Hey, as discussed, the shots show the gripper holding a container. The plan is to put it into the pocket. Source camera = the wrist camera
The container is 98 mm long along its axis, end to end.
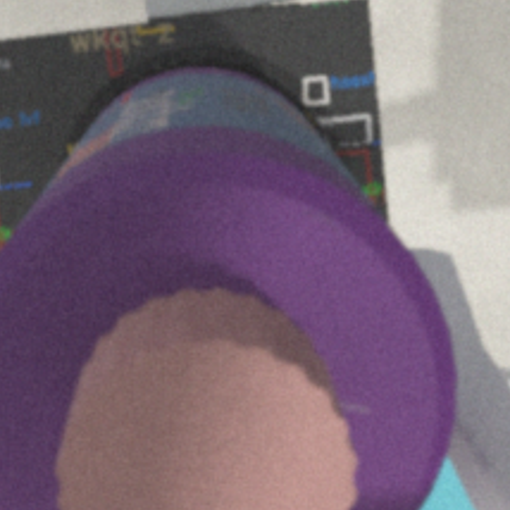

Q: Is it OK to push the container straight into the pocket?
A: Not yet. Tilt the container's tail end 4° up in the image, pivoting on its leading end. Then push it straight in.
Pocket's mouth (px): (205, 195)
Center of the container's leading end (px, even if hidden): (202, 197)
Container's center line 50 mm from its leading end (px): (203, 284)
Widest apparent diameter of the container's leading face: 232 px
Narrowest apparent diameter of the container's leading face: 226 px
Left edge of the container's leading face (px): (85, 197)
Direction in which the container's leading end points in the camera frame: [-0.03, -0.24, 0.97]

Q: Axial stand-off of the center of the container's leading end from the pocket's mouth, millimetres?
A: Unclear when looking along the axis: about 0 to 4 mm. A side view would help.
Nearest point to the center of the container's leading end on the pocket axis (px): (205, 196)
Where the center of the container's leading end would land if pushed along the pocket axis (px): (202, 195)
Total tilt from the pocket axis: 4°
